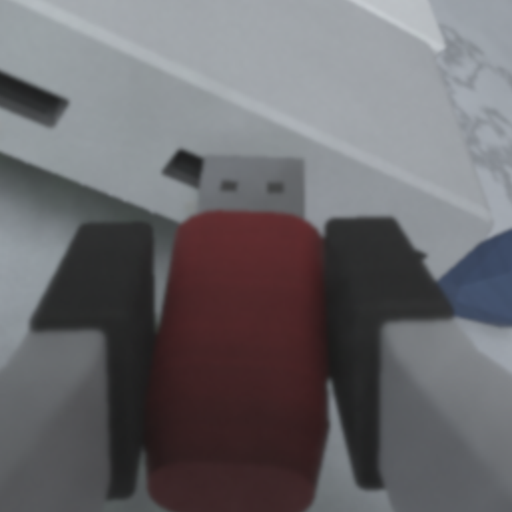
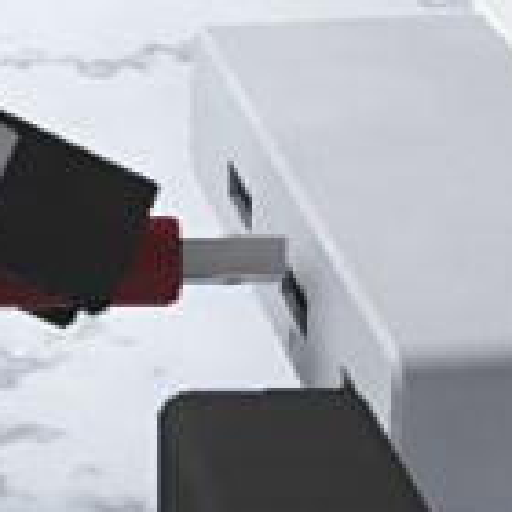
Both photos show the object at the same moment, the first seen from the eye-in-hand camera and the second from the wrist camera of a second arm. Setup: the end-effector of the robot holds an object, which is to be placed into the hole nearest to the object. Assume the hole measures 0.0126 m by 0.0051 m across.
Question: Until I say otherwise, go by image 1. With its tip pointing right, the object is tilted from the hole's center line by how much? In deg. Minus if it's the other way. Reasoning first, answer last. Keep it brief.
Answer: Tip at (254, 169)
30 mm back along its center line: (238, 386)
If it were straight, that would be at (266, 397)
The difference has a component of 27.8 px left
At about 11.03 px/mm, that's 27.8 / 11.03 = 2.5 mm
Its back end leans asin(2.5 / 30) = 5° that way, so its tip points right
So: +5

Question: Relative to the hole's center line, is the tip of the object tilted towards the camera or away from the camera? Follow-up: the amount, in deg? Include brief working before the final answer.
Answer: Tip at (254, 169)
30 mm back along its center line: (238, 386)
If it were straight, that would be at (266, 397)
The difference has a component of 11.3 px towards the camera
At about 6.29 px/mm, that's 11.3 / 6.29 = 1.8 mm
Its back end leans asin(1.8 / 30) = 3° that way, so its tip points away from the camera
So: 3 deg away

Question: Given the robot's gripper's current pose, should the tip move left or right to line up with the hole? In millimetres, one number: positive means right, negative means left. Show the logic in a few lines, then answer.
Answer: Tip at (254, 169), hole at (213, 179)
Gap along the axis ≈ 2.4 mm
Pushed straight in, it lands at (253, 155)
Its miss has a component of 40.8 px right
Scale that way ≈ 8.06 px/mm
Offset = 40.8 / 8.06 = 5.1 mm
So: -5.1

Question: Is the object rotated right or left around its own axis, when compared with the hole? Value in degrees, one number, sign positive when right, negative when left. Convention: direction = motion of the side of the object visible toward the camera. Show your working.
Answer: Across its tip, its midline runs from (204, 167) to (304, 171)
Matched to the hole, that would run from (211, 147) to (295, 191)
So it's rolled about 32° left
So: -32

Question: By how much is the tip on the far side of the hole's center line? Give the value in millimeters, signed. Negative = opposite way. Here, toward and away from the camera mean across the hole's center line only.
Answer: -3.8

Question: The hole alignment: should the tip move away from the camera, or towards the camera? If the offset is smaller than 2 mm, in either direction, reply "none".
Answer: away
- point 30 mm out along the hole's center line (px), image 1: (212, 398)
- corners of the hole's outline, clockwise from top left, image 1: (179, 147), (266, 184), (245, 209), (159, 173)
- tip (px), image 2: (279, 260)
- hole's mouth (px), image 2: (293, 295)
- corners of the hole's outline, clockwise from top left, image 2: (280, 251), (308, 301), (306, 341), (279, 290)
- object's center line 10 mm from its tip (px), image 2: (192, 261)
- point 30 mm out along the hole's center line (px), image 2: (38, 313)
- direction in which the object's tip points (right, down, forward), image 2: [1.00, -0.01, 0.05]
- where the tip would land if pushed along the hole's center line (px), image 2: (300, 259)
